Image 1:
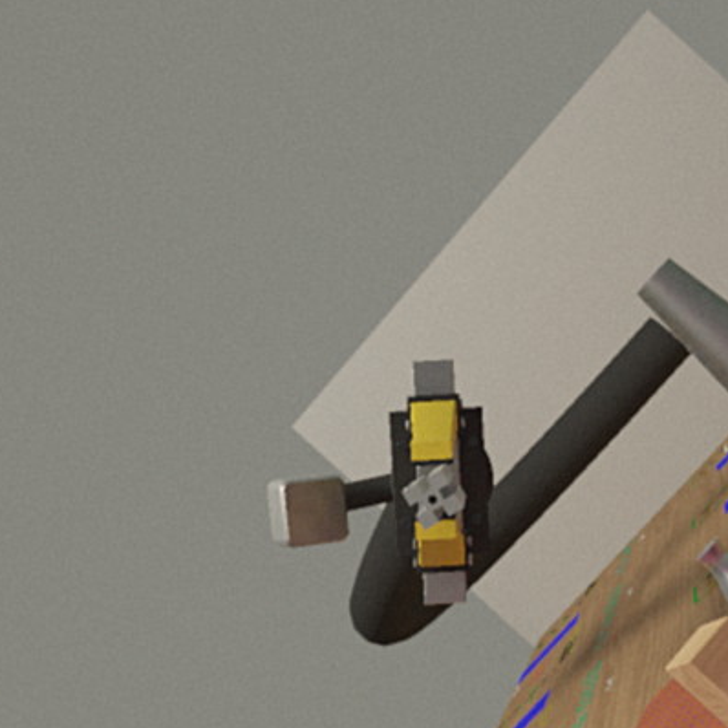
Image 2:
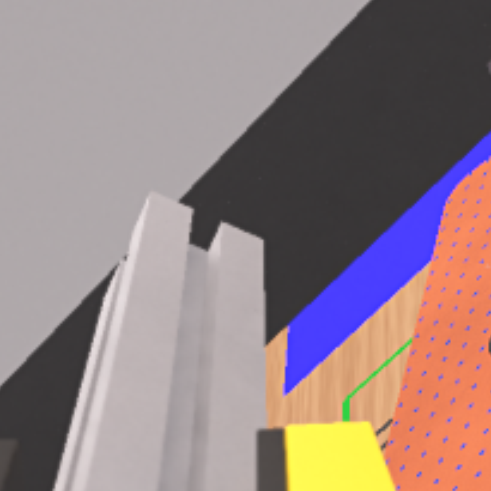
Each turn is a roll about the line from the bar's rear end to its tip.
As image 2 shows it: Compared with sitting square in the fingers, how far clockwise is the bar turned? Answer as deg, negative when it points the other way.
27
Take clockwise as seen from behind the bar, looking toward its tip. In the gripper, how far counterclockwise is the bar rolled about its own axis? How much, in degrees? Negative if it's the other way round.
-27
